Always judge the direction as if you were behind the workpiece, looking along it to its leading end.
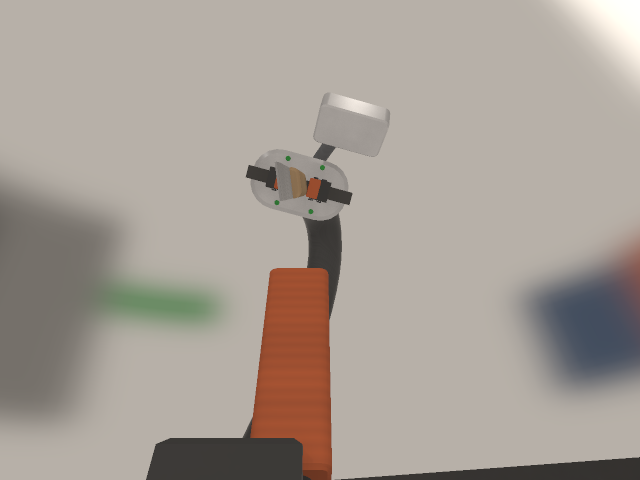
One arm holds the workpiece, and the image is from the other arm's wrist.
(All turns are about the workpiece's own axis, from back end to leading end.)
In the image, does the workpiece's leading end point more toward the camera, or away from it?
toward
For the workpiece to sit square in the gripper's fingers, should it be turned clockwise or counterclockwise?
counterclockwise
